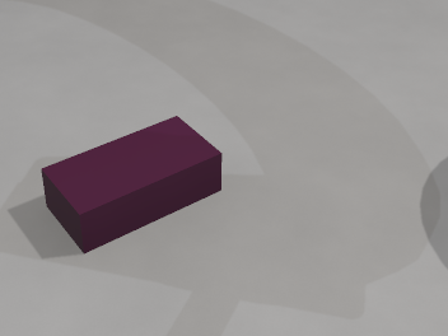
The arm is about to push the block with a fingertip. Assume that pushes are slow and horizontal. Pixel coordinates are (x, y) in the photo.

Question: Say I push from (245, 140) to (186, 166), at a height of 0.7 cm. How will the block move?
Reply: It slides along with almost no turn.
